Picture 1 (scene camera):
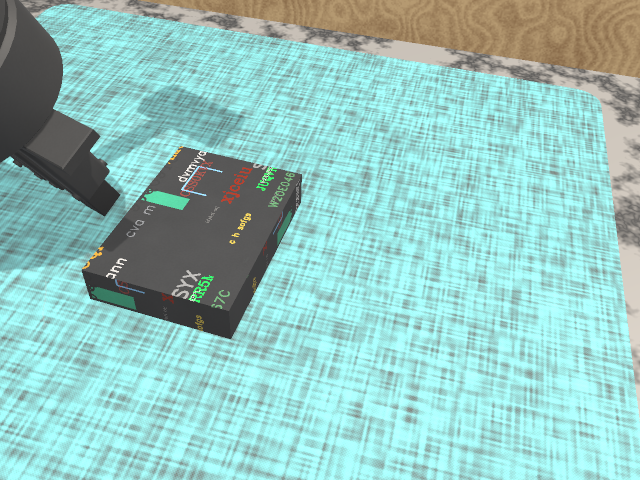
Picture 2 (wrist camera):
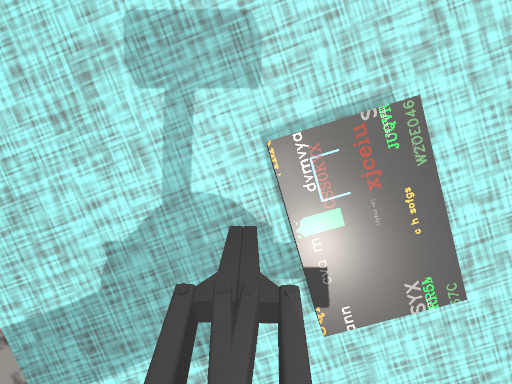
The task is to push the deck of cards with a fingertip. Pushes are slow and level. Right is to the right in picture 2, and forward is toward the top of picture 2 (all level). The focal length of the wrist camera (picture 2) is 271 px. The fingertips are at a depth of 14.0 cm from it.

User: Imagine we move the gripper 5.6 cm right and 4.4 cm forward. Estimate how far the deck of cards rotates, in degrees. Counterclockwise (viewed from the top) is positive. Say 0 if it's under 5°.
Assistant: -41
